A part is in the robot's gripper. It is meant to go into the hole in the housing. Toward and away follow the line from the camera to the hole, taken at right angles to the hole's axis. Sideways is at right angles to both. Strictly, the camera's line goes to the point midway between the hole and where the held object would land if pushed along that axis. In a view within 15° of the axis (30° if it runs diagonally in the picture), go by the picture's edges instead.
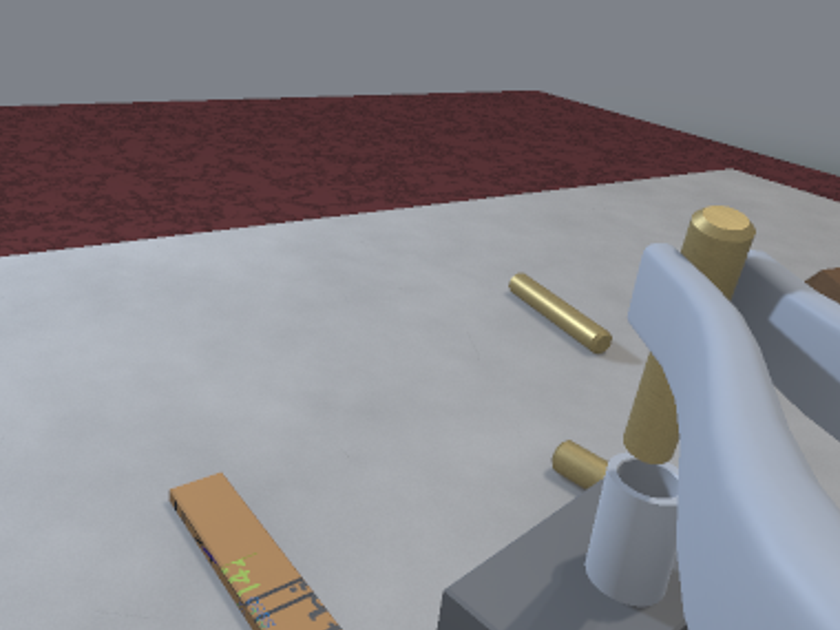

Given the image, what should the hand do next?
Swing the part's top 3° left and 15° farther from the camera, pivoting on its lower end. Move the part 1.9 mm right and 2.0 mm farther from the camera. Then push it straight in.
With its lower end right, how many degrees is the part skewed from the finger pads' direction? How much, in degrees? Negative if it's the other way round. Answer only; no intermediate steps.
5
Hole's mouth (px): (649, 477)
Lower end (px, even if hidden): (646, 449)
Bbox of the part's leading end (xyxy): [628, 435, 665, 463]
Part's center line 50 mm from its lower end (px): (708, 266)
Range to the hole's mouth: 19.7 cm
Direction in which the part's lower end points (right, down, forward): [-0.02, 0.83, 0.56]
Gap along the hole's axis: 8.0 mm
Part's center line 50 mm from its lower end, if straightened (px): (699, 235)
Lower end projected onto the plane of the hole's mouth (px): (639, 479)
